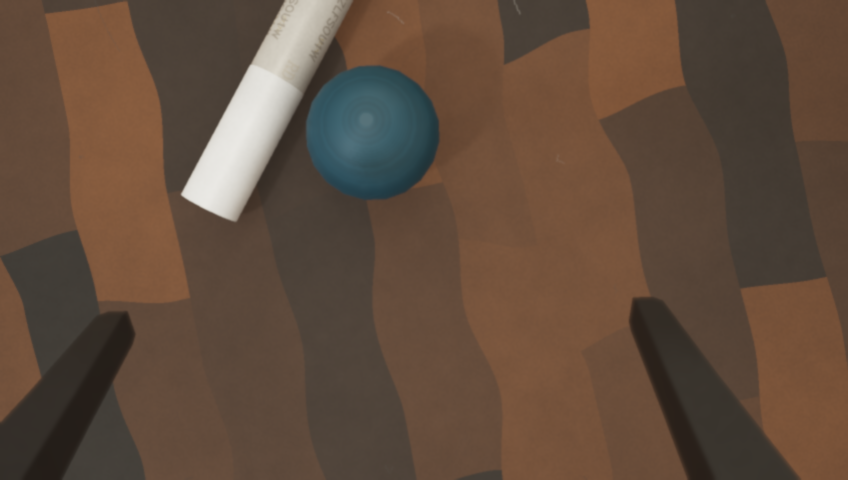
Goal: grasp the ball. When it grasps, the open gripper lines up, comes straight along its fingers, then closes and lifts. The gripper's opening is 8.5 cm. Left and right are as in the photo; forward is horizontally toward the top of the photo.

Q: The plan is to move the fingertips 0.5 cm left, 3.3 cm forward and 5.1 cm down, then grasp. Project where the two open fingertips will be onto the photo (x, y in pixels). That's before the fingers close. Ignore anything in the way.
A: (206, 172) and (548, 161)

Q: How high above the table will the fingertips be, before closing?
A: 2.7 cm

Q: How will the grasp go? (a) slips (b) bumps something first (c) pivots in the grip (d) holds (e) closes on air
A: a
